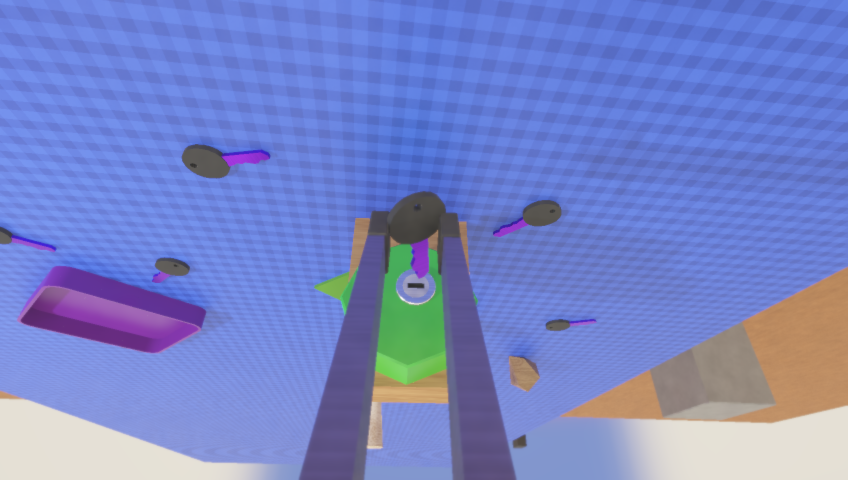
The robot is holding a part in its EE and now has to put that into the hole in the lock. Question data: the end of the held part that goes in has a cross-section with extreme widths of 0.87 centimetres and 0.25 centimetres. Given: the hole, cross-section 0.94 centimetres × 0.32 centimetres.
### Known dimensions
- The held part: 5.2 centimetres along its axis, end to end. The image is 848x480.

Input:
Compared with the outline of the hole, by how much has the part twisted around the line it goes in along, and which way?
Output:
Anticlockwise, 25°.
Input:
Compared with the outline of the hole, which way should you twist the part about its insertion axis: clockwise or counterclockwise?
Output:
Twist it clockwise.
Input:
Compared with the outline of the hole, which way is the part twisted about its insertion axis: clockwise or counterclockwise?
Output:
It's twisted counterclockwise.
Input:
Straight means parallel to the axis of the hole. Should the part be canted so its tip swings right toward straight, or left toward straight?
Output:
Left
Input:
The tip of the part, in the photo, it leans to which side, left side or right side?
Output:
right
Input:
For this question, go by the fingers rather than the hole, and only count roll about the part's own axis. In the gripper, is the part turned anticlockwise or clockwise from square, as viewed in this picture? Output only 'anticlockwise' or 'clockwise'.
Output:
anticlockwise
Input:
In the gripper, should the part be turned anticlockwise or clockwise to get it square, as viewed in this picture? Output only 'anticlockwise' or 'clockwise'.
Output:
clockwise
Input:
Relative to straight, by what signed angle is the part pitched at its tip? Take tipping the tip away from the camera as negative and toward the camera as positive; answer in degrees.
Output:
+9°
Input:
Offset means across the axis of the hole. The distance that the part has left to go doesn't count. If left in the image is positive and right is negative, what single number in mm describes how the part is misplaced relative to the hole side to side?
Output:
-2 mm
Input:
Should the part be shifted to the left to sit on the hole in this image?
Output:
Yes
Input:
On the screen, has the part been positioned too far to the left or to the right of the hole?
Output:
It has been positioned too far to the right.
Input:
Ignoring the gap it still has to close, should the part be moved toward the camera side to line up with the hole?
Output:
No
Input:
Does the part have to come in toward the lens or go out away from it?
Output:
out
